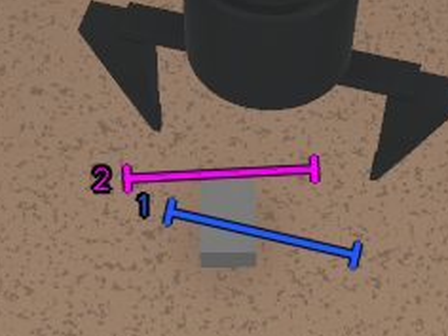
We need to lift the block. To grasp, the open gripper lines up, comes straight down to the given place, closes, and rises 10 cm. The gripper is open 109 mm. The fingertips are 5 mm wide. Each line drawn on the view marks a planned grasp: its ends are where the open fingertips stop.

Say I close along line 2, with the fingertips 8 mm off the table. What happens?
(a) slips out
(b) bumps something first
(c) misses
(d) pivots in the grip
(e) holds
c
